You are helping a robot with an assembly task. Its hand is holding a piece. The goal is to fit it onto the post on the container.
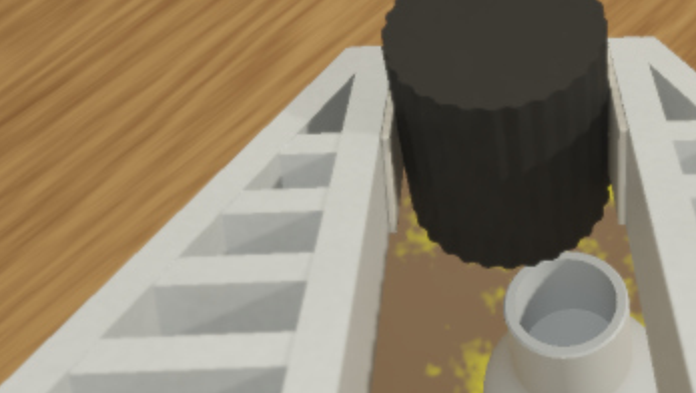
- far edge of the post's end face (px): (557, 250)
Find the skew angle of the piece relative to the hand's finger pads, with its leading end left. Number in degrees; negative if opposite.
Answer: -3
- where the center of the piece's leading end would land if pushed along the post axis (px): (522, 260)
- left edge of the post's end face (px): (503, 310)
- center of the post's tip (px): (565, 301)
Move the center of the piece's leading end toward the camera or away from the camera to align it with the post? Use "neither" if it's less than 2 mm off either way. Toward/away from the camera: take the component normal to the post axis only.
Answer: toward
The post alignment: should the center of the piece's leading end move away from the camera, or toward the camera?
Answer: toward
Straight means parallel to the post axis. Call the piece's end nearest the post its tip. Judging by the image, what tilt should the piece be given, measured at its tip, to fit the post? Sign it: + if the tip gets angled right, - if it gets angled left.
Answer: 2°
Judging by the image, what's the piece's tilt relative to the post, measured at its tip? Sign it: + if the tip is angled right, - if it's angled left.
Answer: -2°
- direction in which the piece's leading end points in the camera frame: [0.06, 0.73, 0.68]
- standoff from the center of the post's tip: 11.6 mm
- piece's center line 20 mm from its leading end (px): (494, 33)
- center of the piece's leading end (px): (510, 186)
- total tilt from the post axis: 2°
